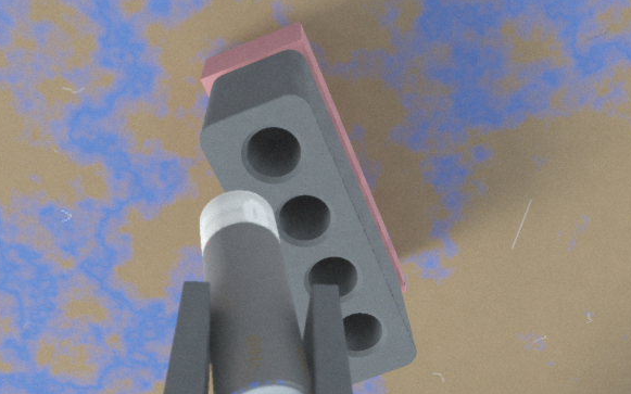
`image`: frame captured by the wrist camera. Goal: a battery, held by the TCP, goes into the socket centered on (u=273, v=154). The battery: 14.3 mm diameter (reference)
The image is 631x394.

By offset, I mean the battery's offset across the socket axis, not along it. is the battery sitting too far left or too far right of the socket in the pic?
too far left
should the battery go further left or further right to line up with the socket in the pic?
further right
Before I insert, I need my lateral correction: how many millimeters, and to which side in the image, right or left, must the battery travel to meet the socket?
7 mm, right
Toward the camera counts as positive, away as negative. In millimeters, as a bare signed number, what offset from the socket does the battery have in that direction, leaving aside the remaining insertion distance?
14
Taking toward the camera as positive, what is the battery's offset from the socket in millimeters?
14 mm
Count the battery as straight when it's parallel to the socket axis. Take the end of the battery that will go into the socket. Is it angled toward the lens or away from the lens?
Toward the lens
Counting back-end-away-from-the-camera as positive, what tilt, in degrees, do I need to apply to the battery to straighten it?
-5 degrees
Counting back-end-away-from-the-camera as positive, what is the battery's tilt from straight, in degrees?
5 degrees
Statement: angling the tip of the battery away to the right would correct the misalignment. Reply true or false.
true
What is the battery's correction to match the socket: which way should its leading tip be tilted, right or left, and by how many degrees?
Right, 8 degrees
